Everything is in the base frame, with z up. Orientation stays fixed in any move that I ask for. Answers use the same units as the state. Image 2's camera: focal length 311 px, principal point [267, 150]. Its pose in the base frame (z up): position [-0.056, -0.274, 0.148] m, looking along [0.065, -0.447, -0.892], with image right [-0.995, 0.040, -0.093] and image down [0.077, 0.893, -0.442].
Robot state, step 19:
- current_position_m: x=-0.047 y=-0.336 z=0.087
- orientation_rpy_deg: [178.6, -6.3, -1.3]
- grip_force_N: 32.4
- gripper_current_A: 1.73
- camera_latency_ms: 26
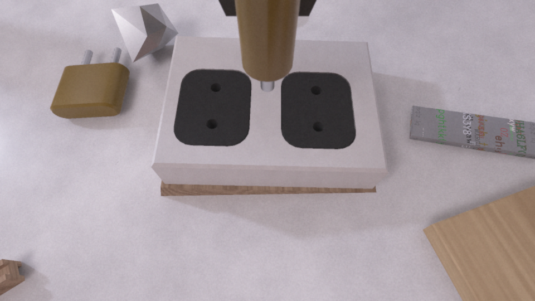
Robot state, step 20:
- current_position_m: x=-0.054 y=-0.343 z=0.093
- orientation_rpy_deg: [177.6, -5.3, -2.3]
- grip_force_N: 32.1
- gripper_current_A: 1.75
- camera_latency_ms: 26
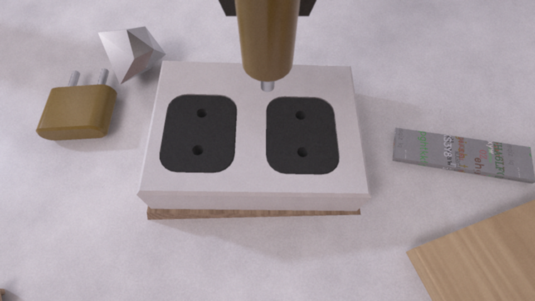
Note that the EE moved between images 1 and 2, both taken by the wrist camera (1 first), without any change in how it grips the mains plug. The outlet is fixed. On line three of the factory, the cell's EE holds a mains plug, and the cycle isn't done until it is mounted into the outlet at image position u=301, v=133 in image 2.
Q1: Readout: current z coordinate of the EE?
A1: 0.093 m
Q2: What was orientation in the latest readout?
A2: [177.6, -5.3, -2.3]
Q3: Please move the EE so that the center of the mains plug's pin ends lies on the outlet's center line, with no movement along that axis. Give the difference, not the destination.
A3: x=-0.017 y=0.002 z=-0.002
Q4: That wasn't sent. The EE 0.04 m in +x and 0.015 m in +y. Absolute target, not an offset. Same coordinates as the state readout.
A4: x=-0.014 y=-0.328 z=0.093
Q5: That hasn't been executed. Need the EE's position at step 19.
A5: x=-0.047 y=-0.336 z=0.087
